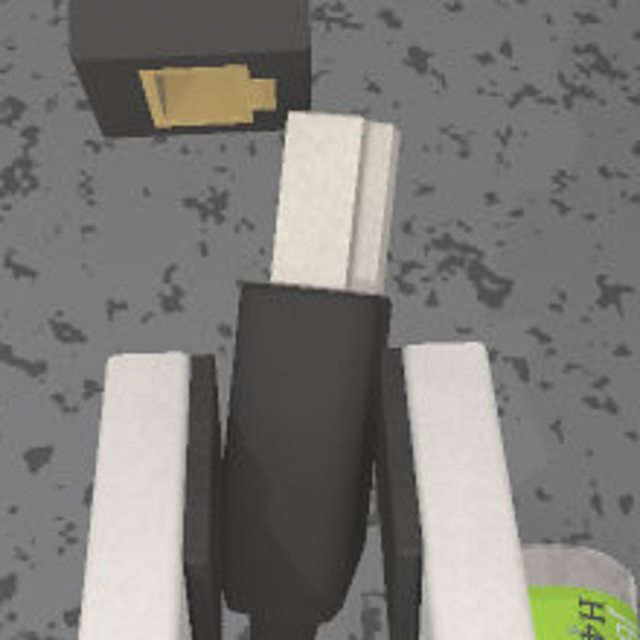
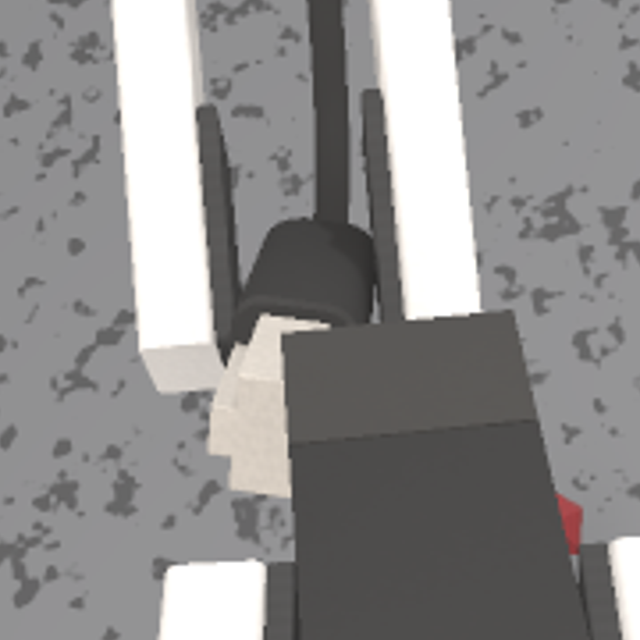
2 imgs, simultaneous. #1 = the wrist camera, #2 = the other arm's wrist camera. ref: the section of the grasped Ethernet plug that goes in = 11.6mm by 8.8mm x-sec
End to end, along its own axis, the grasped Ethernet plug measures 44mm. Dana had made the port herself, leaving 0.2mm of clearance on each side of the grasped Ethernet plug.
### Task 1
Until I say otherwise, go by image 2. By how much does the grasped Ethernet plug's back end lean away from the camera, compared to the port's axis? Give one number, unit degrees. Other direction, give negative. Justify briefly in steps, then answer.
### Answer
Tip at (268, 438)
30 mm back along its center line: (308, 318)
If it were straight, that would be at (259, 262)
The difference has a component of 55.1 px further from the camera
At about 8.38 px/mm, that's 55.1 / 8.38 = 6.6 mm
Its back end leans asin(6.6 / 30) = 13° that way, so its tip points nearer to the camera
Answer: 13
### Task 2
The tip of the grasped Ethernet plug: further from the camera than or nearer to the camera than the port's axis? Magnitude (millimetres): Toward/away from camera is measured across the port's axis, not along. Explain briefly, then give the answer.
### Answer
Image 2: tip at (268, 438), port at (403, 416)
Image 1: tip at (336, 121), port at (199, 97)
Let g be the gap along the axis, d the offset away from image 2's camera, and s the offset to the right in image 2
s ≈ -12.2 mm
In image 2 it looks -0.2 mm out along the axis: 0.59 g - 0.8 d - 0.05 s = -0.2
In image 1 it looks 2.4 mm out along the axis: 0.94 g + 0.34 d + 0.02 s = 2.4
Solving: g = 1.9 mm, d = 2.4 mm
Answer: 2.4 mm further
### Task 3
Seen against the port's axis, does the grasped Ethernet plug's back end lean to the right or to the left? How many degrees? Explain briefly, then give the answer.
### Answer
Tip at (268, 438)
30 mm back along its center line: (308, 318)
If it were straight, that would be at (259, 262)
The difference has a component of 42.5 px to the right
At about 9.69 px/mm, that's 42.5 / 9.69 = 4.4 mm
Its back end leans asin(4.4 / 30) = 8° that way, so its tip points to the left
Answer: 8 degrees right
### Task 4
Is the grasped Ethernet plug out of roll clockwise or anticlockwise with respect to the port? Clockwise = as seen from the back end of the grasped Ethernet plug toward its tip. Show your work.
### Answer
Across its tip, its midline runs from (220, 431) to (317, 445)
Matched to the port, that would run from (221, 440) to (317, 437)
So it's rolled about 10° anticlockwise
Answer: Anticlockwise
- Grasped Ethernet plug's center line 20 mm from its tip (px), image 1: (313, 344)
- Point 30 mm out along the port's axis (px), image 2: (377, 239)
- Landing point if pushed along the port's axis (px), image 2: (269, 451)
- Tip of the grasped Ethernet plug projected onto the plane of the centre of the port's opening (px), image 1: (335, 100)
